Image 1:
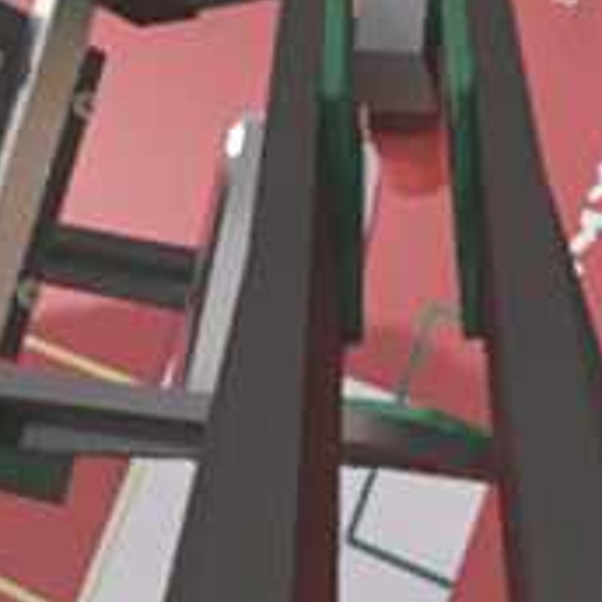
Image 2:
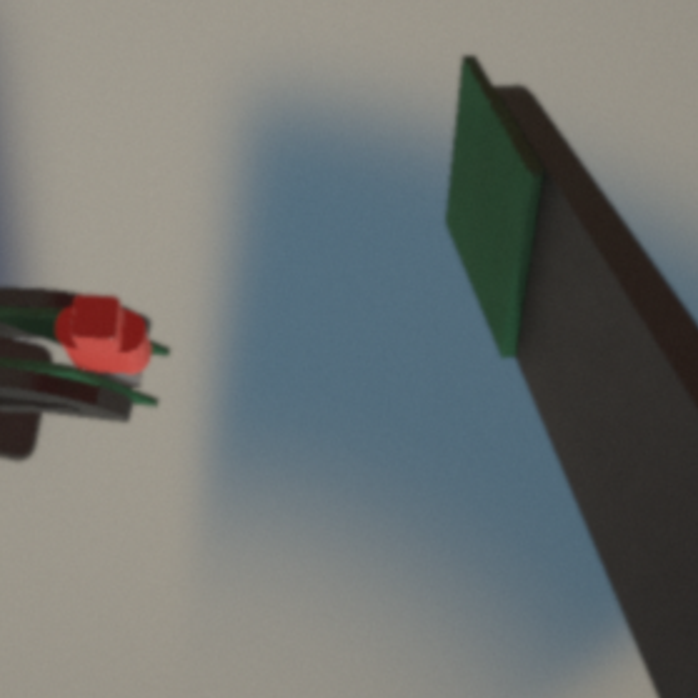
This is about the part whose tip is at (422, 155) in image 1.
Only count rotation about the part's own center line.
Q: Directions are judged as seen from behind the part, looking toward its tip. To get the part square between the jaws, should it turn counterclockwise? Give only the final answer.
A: Yes
